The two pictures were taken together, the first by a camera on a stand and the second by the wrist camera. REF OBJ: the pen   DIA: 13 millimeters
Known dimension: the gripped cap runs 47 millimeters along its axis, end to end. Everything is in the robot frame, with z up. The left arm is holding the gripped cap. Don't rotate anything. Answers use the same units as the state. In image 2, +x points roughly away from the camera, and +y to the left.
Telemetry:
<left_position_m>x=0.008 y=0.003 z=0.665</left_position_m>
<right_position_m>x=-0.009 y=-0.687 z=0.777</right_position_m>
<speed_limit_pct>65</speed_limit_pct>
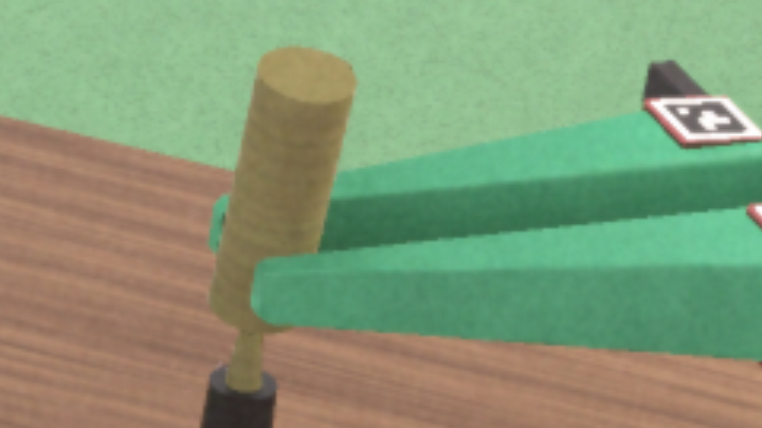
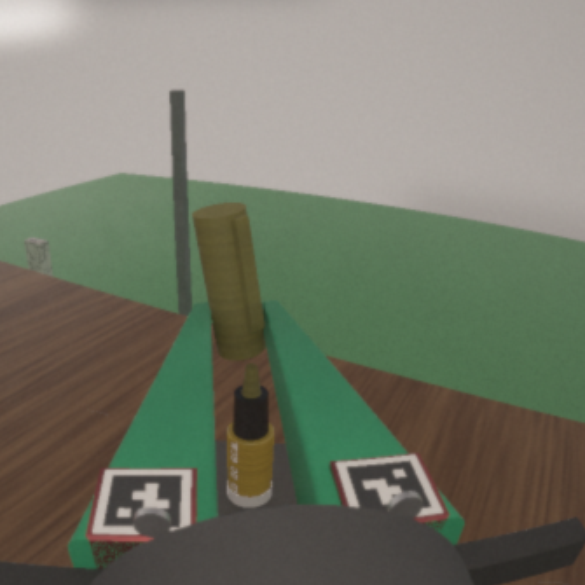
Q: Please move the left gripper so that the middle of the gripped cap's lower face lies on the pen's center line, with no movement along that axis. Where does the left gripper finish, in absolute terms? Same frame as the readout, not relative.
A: x=0.007 y=0.000 z=0.665
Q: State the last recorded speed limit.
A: 65%
